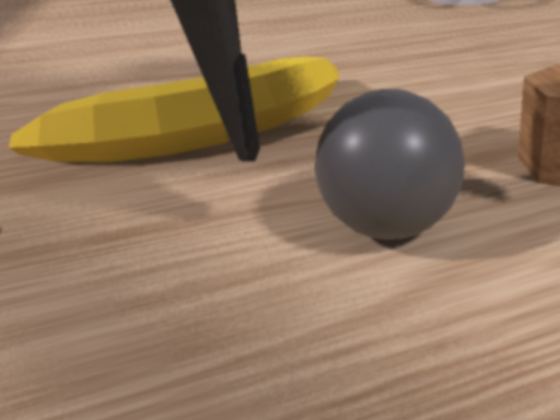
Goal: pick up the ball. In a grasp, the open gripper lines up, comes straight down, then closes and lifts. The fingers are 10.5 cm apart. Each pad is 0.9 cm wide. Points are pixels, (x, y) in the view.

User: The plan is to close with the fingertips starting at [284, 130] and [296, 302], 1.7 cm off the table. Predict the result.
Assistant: The fingers miss it, and close on air.
